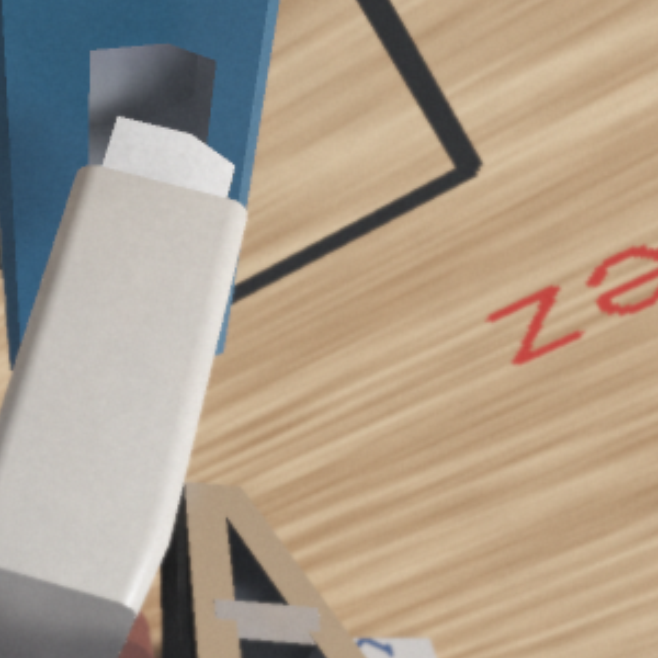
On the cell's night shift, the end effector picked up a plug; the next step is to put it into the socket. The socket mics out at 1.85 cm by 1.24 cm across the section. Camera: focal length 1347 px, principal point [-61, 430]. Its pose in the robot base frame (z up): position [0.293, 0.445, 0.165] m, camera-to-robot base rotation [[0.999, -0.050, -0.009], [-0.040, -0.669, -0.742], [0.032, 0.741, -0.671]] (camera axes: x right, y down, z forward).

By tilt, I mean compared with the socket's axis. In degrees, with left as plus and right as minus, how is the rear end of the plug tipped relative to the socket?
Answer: +20°
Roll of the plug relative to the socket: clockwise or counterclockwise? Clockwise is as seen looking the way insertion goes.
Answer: Clockwise
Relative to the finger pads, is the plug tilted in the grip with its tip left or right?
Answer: Right
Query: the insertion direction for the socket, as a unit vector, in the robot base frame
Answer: [-0.01, 0.16, -0.99]
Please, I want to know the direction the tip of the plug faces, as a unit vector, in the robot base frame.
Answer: [0.33, 0.20, -0.92]
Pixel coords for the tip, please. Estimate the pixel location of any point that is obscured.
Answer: [163, 190]
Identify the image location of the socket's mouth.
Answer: [149, 115]
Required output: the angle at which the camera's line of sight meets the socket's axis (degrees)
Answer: 45
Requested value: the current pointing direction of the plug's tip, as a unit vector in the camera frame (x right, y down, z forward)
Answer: [0.29, -0.84, 0.47]
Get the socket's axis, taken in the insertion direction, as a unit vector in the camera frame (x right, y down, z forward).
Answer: [-0.04, -0.84, 0.55]
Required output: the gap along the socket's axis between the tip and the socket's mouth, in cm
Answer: 1.02
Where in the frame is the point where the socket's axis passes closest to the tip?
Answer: [163, 188]
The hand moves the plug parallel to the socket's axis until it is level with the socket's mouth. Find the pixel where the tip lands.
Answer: [149, 117]
